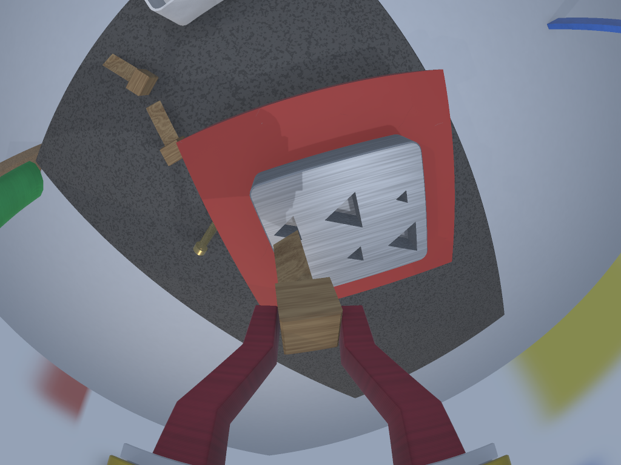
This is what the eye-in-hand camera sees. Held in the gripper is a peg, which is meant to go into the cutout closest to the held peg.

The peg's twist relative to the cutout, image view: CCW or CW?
CW
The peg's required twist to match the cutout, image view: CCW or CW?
CCW
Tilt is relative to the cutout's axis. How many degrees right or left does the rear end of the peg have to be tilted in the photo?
6° left.
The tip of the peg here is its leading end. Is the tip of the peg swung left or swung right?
It's swung left.
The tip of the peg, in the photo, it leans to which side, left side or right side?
left
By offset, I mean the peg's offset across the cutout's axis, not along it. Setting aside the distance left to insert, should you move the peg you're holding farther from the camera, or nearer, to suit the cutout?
Farther
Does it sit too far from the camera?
No.
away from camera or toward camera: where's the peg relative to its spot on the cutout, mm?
toward camera, 4.9 mm
